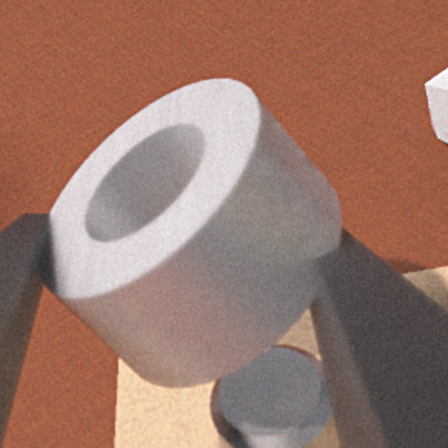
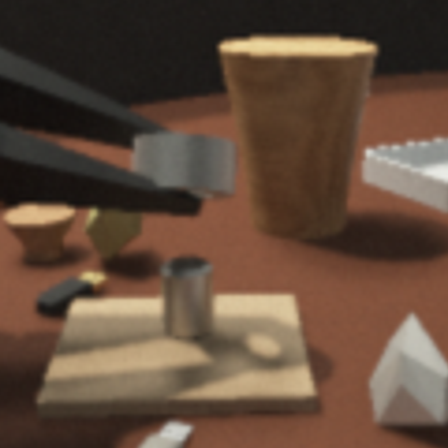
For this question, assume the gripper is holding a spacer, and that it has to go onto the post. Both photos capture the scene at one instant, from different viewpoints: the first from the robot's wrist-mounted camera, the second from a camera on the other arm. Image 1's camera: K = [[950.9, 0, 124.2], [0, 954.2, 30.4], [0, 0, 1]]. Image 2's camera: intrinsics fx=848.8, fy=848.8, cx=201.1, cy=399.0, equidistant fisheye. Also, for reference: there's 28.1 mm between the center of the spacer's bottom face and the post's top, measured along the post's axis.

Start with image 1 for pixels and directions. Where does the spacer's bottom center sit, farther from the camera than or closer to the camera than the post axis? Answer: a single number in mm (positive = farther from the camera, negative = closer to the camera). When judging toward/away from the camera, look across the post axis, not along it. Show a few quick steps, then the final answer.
Image 1: bottom at (227, 269), post at (268, 389)
Image 2: bottom at (182, 193), post at (186, 263)
Let g be the gap along the axis, d the offset away from image 1's camera, and s the offset to the right in image 1
s ≈ 0.0 mm
In image 1 it looks 17.1 mm out along the axis: 0.61 g + 0.8 d = 17.1
In image 2 it looks 26.3 mm out along the axis: 0.94 g + 0.05 d - 0.35 s = 26.3
Solving: g = 28.0 mm, d = 0.0 mm
So: 0.0
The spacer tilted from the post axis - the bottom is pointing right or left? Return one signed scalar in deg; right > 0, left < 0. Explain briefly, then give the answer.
Bottom at (227, 269)
10 mm back along its center line: (185, 225)
If it were straight, that would be at (210, 221)
The difference has a component of 24.9 px left
At about 7.08 px/mm, that's 24.9 / 7.08 = 3.5 mm
Its top leans asin(3.5 / 10) = 20° that way, so its bottom points right
So: 20
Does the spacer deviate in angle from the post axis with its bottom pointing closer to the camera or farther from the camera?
Closer
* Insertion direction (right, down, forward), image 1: [0.29, 0.81, 0.51]
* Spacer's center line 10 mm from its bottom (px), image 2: (184, 167)
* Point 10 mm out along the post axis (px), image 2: (184, 238)
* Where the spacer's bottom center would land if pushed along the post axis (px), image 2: (186, 263)
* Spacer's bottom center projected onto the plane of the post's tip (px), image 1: (268, 389)
